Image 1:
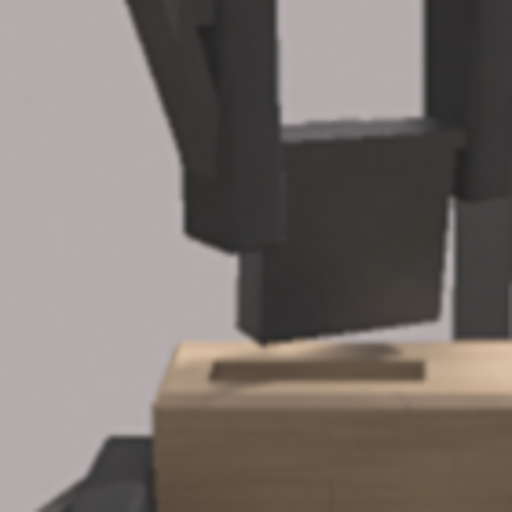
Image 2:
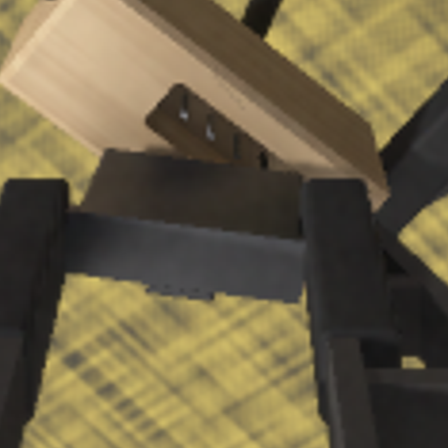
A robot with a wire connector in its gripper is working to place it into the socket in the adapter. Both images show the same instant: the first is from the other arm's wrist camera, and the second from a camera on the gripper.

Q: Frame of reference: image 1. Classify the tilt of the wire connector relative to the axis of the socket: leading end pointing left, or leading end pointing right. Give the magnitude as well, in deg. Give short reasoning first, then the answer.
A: Leading end at [340, 325]
20 mm back along its center line: [351, 154]
If it were straight, that would be at [337, 154]
The difference has a component of 13.6 px right
At about 9.09 px/mm, that's 13.6 / 9.09 = 1.5 mm
Its back end leans asin(1.5 / 20) = 4° that way, so its leading end points left
Answer: 4° left

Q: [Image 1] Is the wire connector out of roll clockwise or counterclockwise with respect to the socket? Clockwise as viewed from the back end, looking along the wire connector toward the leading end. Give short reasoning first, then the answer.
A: Across its leading end, its midline runs from [246, 338] to [427, 313]
Matched to the socket, that would run from [235, 318] to [444, 333]
So it's rolled about 32° counterclockwise
Answer: Counterclockwise

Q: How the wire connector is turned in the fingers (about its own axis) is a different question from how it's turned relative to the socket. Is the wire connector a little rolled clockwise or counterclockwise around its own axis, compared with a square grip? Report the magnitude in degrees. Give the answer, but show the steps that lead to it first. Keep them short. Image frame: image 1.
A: Across its leading end, its midline runs from [246, 338] to [427, 313]
Square in the fingers, that would run from [252, 342] to [420, 310]
So it's rolled about 7° clockwise
Answer: 7° clockwise

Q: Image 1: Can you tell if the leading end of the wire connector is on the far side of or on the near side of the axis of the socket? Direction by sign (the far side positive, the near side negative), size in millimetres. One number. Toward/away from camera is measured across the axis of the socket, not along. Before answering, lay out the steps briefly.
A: Image 1: leading end at [340, 325], socket at [318, 370]
Image 2: leading end at [200, 186], socket at [238, 161]
Let g be the gap along the axis, d the offset away from image 1's camera, and s the offset to the right in image 1
s ≈ 2.6 mm
In image 1 it looks 5.1 mm out along the axis: 0.93 g + 0.36 d = 5.1
In image 2 it looks -4.5 mm across the axis (right is positive): -0.61 d - 0.79 s = -4.5
Solving: g = 3.9 mm, d = 4.0 mm
Answer: 4.0

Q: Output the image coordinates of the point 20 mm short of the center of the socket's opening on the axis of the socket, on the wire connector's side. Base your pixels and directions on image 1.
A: [314, 198]

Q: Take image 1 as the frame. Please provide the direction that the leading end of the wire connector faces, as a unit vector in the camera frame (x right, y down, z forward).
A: [-0.07, 0.94, 0.33]

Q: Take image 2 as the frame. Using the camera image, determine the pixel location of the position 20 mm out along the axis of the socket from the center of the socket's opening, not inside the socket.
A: [239, 226]

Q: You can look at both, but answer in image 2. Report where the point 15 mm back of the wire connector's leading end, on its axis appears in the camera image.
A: [190, 230]

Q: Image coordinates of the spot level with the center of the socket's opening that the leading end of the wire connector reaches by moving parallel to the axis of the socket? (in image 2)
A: [201, 174]

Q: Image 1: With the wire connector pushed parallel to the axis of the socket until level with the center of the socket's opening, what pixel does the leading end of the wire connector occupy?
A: [340, 357]
